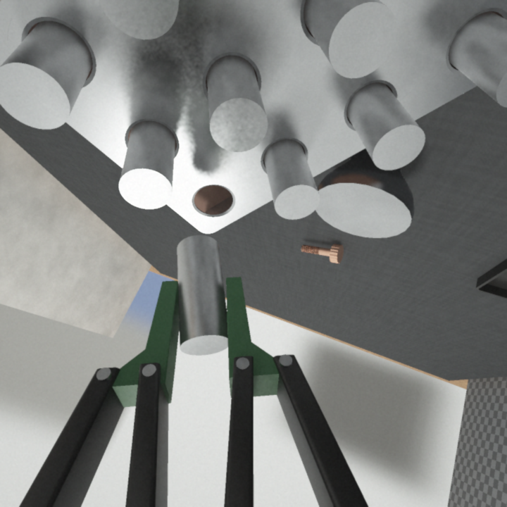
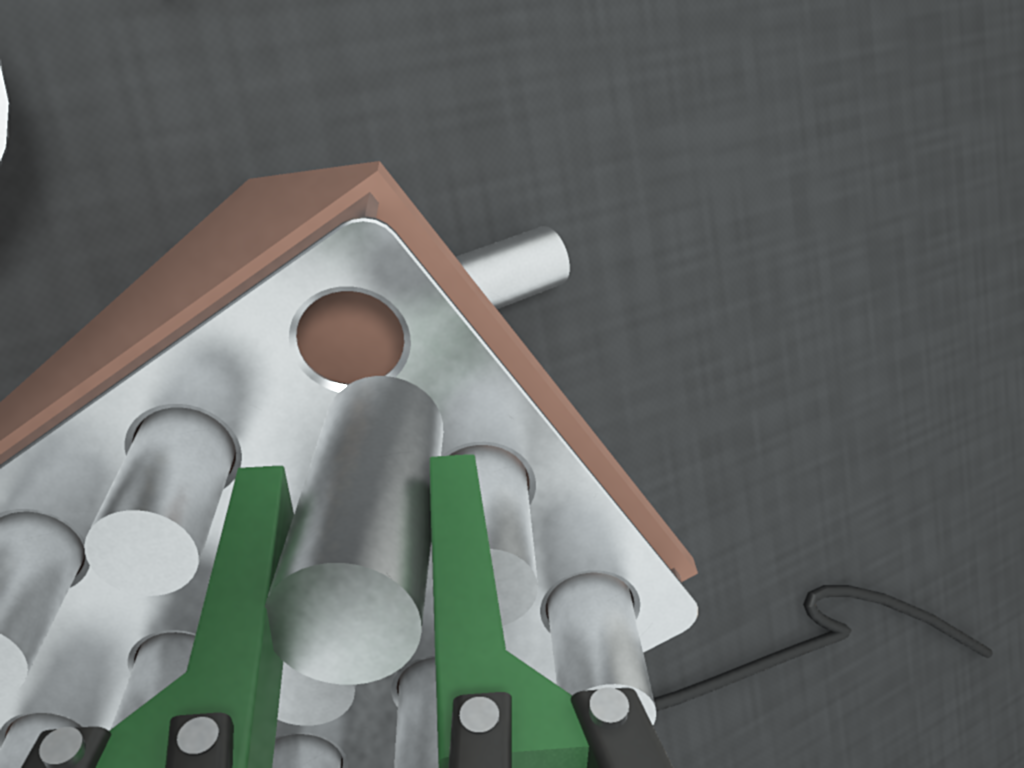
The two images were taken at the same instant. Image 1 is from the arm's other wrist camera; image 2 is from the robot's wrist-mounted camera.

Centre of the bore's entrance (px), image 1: (213, 201)
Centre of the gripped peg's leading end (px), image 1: (198, 248)
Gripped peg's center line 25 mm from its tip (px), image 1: (201, 291)
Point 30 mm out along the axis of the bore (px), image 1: (215, 240)
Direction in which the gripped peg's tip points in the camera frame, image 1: [-0.16, -0.79, 0.59]
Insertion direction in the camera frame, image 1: [-0.11, -0.77, 0.63]
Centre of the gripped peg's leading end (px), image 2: (384, 428)
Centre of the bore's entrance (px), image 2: (350, 341)
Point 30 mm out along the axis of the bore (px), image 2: (335, 419)
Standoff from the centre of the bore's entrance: 33.9 mm
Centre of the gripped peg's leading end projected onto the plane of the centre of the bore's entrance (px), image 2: (394, 338)
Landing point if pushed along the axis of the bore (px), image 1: (197, 203)

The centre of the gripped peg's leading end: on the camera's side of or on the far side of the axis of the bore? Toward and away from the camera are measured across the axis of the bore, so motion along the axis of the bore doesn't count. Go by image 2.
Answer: Camera's side

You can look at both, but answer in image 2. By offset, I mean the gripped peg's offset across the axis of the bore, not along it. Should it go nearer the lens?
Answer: No

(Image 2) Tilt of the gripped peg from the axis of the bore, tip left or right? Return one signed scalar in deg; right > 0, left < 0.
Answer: 3

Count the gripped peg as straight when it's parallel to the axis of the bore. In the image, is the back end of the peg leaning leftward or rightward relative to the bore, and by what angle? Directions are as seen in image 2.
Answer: Leftward, 3°

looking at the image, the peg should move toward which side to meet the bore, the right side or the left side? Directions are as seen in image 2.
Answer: the left side

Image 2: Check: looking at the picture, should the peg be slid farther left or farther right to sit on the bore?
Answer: Farther left

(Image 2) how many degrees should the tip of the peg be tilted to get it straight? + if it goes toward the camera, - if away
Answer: +2°

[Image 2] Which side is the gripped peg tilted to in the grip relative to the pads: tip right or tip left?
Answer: Right

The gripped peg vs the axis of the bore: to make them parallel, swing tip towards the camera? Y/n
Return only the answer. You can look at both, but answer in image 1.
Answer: No

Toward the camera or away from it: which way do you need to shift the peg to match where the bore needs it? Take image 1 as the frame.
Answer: Toward

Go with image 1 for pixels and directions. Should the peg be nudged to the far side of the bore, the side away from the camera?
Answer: No

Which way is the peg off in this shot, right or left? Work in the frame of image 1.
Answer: It's off to the left.

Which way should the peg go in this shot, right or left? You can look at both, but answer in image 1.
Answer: It should go right.
